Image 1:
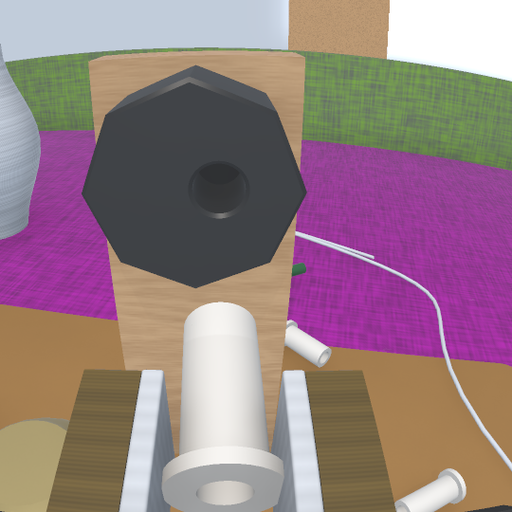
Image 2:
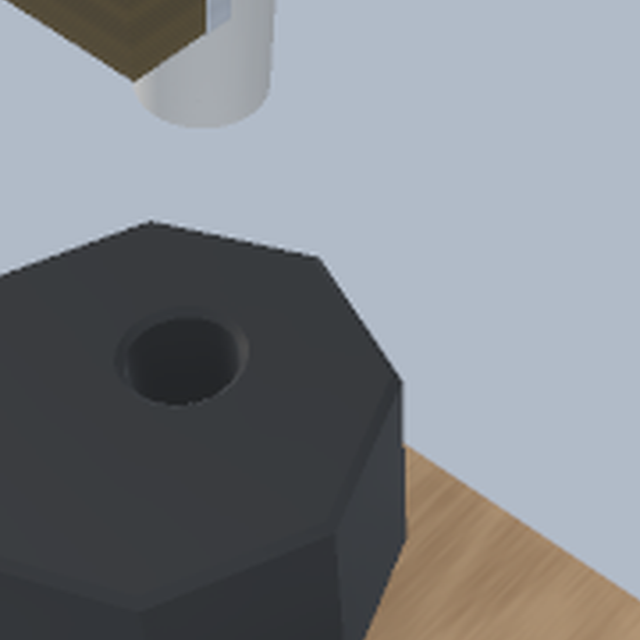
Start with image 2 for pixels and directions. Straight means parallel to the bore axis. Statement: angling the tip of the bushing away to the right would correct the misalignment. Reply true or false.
true
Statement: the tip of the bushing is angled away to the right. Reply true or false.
false
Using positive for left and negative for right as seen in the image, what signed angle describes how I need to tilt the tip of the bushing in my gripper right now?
-6°
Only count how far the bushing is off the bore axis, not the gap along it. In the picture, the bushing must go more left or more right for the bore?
More left
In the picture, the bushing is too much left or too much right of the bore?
Too much right
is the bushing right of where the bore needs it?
yes
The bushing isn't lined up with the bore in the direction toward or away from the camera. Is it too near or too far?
Too near
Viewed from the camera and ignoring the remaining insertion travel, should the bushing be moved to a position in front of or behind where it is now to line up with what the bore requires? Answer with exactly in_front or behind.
behind
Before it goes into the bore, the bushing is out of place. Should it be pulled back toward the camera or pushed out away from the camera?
Pushed out
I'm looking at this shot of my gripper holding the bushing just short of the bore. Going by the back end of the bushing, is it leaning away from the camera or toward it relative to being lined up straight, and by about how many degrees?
Toward the camera, 5°
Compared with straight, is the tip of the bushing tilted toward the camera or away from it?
The tip is tilted 5° away from the camera.
